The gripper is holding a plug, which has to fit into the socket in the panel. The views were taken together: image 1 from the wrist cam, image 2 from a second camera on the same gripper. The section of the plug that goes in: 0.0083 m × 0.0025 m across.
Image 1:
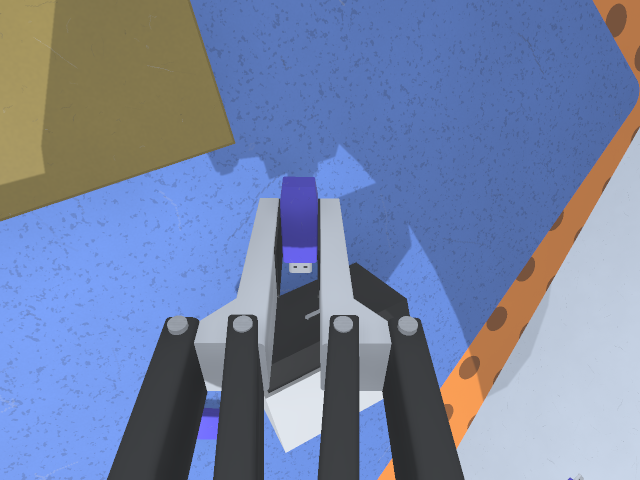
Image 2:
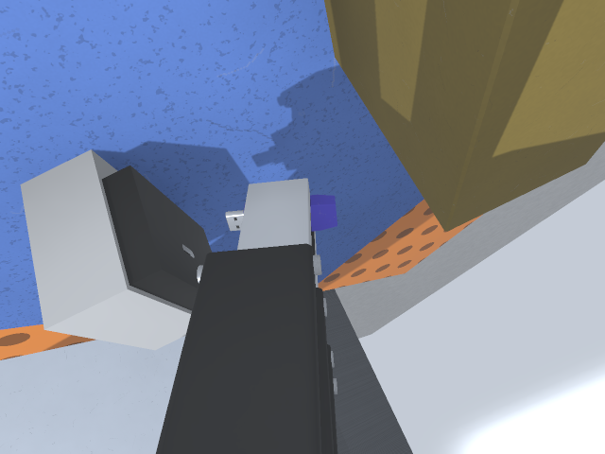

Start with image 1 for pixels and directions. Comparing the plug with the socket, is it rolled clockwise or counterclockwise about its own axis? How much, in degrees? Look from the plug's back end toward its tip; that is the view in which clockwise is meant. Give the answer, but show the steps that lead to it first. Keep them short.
Across its tip, its midline runs from (289, 270) to (311, 271)
Matched to the socket, that would run from (290, 274) to (310, 267)
So it's rolled about 26° clockwise
Answer: Clockwise, 26°

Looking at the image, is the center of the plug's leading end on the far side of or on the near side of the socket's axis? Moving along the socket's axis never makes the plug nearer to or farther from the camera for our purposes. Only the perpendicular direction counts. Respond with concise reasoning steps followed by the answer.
Image 1: tip at (300, 270), socket at (316, 313)
Image 2: tip at (227, 221), socket at (188, 251)
Let g be the gap along the axis, d the offset away from image 1's camera, and s the offset to the right in image 1
s ≈ -1.2 mm
In image 1 it looks 16.1 mm out along the axis: 0.83 g + 0.55 d = 16.1
In image 2 it looks -3.3 mm across the axis (down is positive): -0.73 d + 0.68 s = -3.3
Solving: g = 17.1 mm, d = 3.4 mm
Answer: Far side

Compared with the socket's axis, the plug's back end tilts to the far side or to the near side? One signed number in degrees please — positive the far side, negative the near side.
-18

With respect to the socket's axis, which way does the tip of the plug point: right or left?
Left

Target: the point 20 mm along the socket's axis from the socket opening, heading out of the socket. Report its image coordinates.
(303, 267)

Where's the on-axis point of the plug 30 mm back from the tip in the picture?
(299, 204)

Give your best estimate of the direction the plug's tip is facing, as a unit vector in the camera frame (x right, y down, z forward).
[-0.01, 0.75, 0.66]

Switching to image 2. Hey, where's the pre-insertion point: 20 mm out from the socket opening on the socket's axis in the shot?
(238, 226)

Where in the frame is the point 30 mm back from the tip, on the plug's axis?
(311, 213)

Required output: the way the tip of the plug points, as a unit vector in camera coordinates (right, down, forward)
[-0.99, 0.10, 0.07]

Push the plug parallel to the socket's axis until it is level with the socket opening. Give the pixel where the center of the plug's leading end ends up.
(185, 242)

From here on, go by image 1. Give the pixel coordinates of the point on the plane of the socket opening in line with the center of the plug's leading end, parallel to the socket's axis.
(311, 309)

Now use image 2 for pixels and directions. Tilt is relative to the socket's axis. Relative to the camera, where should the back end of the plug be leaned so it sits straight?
Away from the camera

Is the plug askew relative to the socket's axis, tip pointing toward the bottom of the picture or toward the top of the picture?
Up
